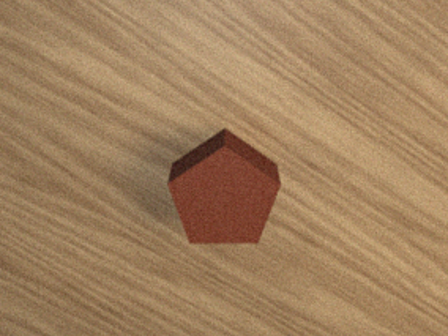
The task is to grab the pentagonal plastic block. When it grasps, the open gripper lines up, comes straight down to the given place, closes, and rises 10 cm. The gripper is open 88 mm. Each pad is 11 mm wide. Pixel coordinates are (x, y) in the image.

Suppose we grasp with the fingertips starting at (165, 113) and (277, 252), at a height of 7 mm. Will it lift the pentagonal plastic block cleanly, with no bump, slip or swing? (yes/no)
yes
